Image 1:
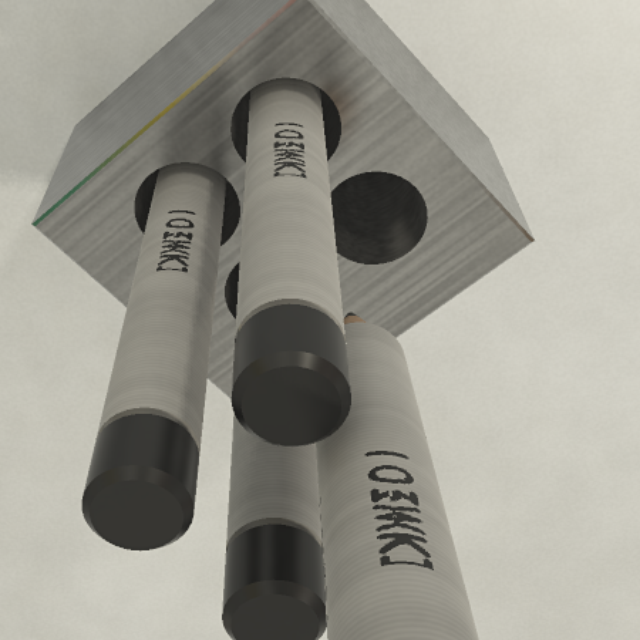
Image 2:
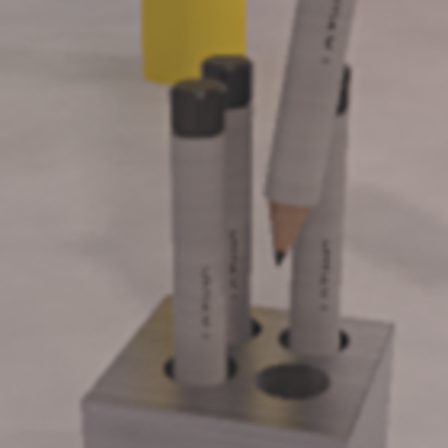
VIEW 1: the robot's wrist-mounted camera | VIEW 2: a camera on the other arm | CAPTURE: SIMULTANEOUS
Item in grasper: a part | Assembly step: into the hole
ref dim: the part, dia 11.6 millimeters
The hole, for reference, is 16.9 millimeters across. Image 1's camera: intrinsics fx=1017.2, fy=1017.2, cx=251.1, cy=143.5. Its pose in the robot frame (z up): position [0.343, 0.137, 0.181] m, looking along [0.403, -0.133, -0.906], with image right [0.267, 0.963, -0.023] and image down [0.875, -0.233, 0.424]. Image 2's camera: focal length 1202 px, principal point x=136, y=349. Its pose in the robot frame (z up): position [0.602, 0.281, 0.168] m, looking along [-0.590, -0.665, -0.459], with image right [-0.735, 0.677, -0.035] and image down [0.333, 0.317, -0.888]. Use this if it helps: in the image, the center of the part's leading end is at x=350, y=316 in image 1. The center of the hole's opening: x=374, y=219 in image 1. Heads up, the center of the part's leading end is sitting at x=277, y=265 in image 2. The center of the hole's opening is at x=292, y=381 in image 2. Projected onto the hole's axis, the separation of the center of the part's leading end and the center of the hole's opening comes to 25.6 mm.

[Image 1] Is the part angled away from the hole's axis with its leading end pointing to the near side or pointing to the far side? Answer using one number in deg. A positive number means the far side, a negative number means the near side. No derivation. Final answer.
11
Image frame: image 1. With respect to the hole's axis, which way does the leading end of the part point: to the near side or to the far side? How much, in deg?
far side, 11 degrees
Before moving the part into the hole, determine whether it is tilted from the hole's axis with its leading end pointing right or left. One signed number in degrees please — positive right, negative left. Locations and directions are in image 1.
-1
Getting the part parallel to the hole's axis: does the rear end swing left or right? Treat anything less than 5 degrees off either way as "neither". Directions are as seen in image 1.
neither
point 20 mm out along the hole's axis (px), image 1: x=386, y=288
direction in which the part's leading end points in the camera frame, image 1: [0.03, -0.24, 0.97]
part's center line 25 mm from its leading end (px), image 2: x=299, y=150
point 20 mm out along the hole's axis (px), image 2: x=294, y=298
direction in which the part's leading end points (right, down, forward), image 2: [-0.13, 0.92, 0.37]
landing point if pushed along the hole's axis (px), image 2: x=275, y=371
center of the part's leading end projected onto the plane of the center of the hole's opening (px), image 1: x=340, y=223
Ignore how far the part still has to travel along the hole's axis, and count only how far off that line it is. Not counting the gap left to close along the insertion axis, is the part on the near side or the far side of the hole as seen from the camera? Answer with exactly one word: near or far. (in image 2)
far
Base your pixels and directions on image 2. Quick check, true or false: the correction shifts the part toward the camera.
True
